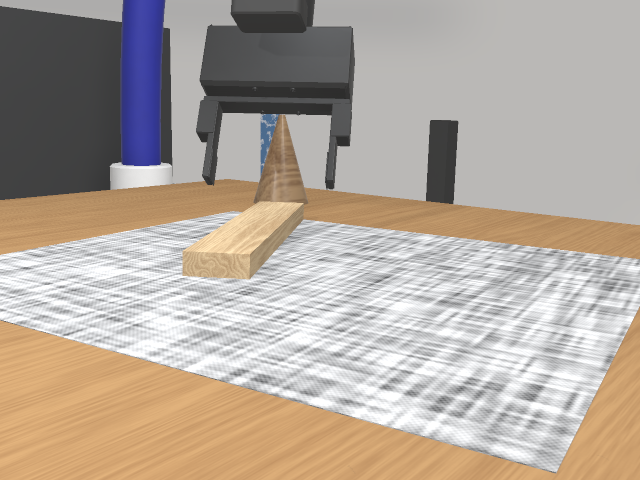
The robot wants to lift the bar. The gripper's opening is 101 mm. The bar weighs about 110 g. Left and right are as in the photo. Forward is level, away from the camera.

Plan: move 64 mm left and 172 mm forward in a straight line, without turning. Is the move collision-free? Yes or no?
No
